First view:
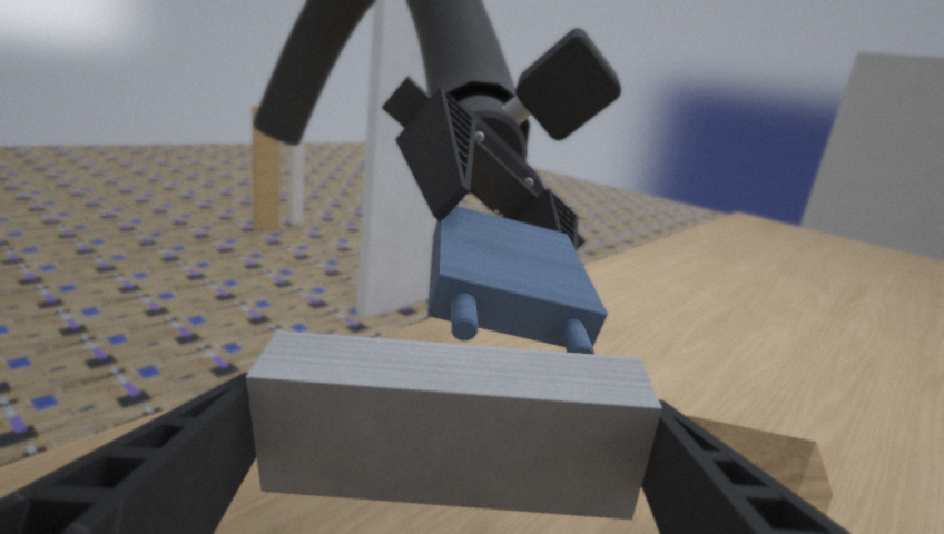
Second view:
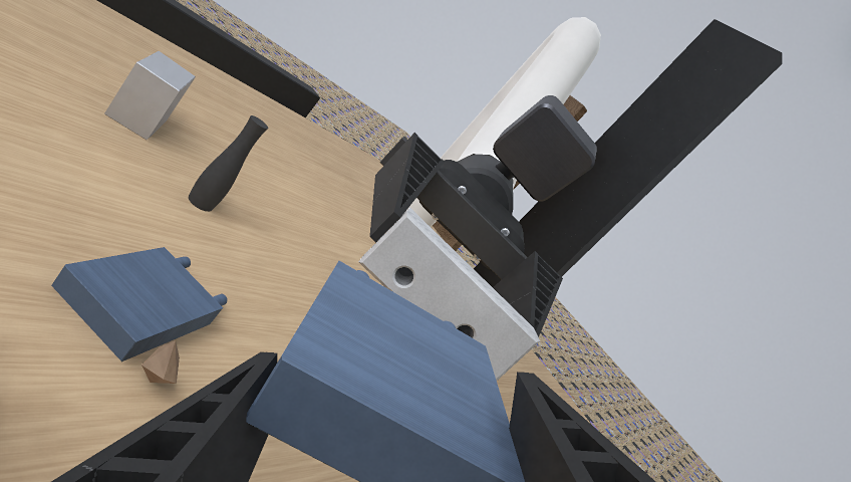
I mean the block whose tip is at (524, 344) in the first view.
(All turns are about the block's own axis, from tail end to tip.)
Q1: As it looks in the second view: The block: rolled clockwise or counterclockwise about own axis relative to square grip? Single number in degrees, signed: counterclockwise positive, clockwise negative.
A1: -27
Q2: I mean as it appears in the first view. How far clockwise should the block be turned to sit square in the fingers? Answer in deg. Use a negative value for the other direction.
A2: 27
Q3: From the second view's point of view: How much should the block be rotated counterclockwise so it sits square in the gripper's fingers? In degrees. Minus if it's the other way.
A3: 27
